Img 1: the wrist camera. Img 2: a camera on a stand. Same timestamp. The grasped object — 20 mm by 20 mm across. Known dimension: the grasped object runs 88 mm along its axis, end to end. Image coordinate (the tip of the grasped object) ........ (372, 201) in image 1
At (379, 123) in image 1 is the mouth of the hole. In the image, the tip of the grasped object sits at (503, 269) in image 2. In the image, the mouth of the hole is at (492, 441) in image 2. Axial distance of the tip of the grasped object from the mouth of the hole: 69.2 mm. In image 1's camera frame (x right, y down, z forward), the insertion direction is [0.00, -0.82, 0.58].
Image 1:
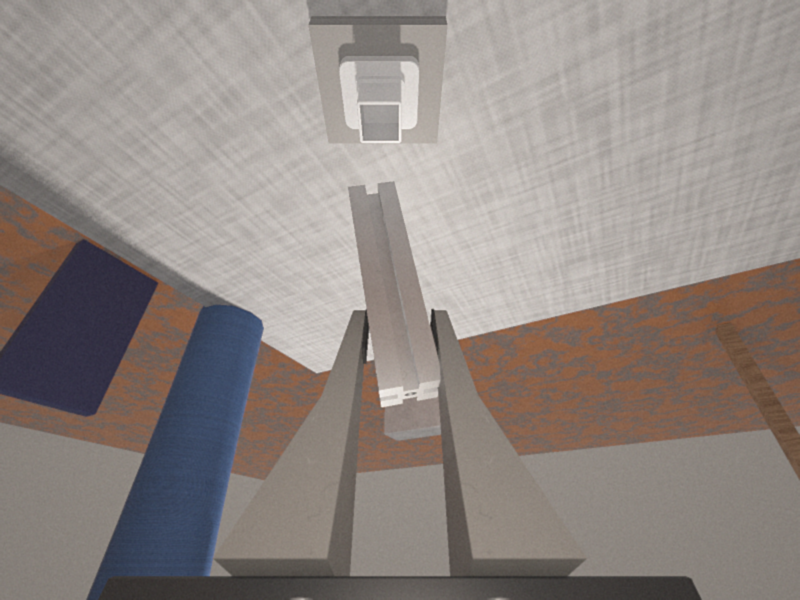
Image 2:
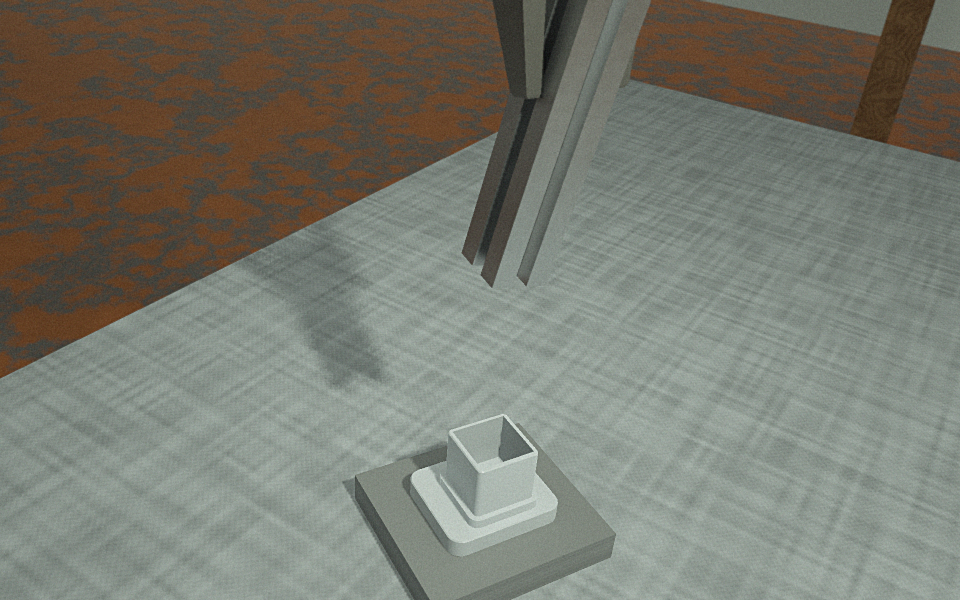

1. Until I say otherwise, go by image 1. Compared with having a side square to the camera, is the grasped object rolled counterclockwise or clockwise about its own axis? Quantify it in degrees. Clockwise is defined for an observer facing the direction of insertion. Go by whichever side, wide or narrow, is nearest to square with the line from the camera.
Clockwise, 5.0°
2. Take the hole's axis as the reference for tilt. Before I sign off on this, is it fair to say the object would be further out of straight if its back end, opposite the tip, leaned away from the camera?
Yes
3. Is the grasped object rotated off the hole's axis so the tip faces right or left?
Left
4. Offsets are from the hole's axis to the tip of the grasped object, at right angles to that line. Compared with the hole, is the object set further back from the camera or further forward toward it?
Further forward
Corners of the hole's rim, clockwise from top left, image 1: (359, 104), (398, 104), (398, 141), (362, 141)
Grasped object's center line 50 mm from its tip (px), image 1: (391, 295)
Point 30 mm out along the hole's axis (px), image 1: (378, 154)
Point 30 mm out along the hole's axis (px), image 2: (499, 373)
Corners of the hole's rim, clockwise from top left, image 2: (452, 431), (503, 415), (534, 451), (481, 469)
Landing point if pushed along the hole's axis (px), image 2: (486, 437)
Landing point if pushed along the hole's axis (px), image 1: (377, 119)
